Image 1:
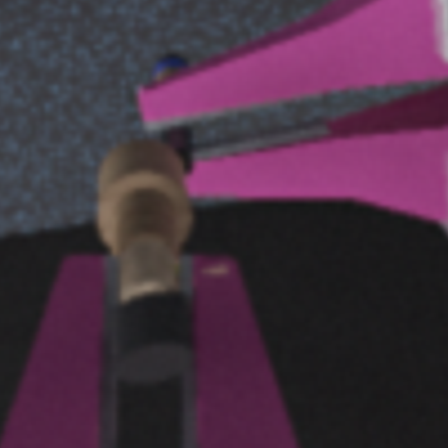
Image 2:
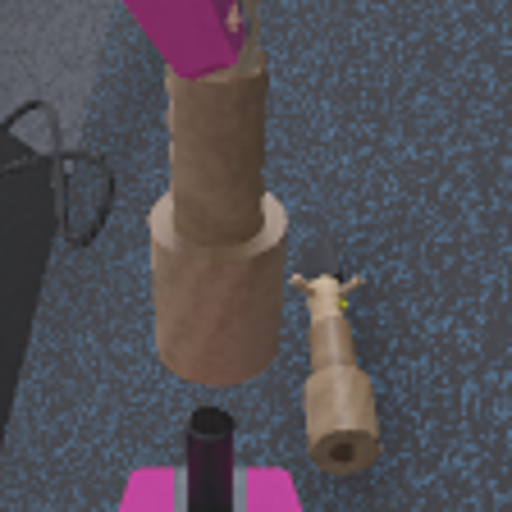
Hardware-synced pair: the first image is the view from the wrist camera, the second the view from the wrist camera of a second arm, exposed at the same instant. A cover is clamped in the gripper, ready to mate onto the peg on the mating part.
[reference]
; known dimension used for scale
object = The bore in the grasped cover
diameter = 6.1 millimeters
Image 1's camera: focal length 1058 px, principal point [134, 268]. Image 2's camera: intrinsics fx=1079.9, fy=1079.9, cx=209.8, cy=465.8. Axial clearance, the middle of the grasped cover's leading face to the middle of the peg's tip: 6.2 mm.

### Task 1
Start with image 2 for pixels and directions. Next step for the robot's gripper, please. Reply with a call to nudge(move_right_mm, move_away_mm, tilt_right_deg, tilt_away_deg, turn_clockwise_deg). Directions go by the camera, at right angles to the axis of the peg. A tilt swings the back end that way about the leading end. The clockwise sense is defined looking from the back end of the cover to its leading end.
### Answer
nudge(-1.0, -6.1, 0, 2, 0)
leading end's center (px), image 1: [142, 178]
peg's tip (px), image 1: [178, 165]
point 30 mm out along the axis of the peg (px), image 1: [183, 233]
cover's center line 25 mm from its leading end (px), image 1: [146, 237]
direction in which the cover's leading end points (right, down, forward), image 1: [-0.02, -0.42, 0.91]
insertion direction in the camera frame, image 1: [0.01, -0.42, 0.91]
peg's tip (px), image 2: [209, 420]
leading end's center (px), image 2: [218, 344]
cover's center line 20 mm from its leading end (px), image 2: [217, 196]
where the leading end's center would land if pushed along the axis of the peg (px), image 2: [218, 384]
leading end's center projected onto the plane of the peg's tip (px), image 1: [142, 166]
